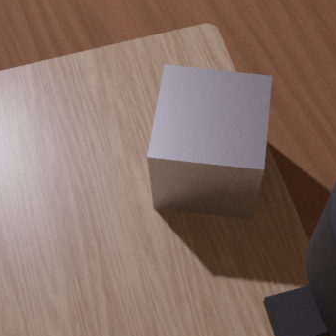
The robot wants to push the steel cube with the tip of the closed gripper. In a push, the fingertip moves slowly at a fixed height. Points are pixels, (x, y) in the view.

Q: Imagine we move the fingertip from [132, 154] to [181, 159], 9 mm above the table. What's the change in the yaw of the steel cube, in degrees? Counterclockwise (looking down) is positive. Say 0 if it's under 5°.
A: 0
